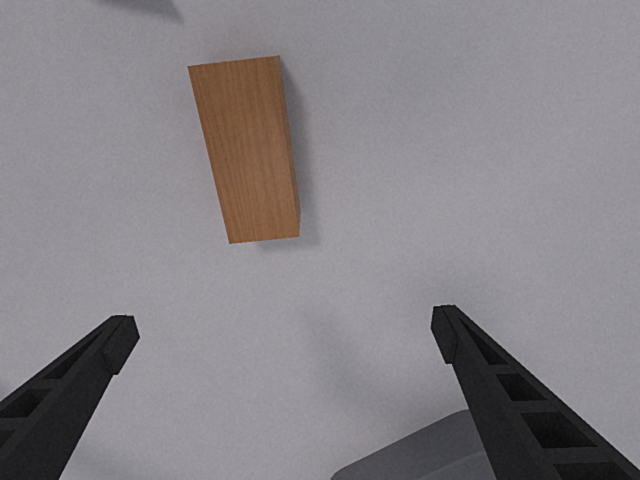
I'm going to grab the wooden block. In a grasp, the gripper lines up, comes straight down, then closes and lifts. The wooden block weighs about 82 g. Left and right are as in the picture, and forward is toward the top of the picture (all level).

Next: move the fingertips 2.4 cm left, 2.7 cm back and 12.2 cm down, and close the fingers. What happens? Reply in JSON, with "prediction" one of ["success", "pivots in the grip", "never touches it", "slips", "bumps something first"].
{"prediction": "success"}

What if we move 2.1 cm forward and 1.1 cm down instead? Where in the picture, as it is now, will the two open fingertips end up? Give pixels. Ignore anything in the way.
(138, 244) and (429, 235)

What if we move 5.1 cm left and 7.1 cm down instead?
(87, 225) and (275, 219)

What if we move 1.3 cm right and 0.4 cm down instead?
(187, 317) and (471, 308)

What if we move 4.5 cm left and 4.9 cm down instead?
(74, 248) and (286, 241)
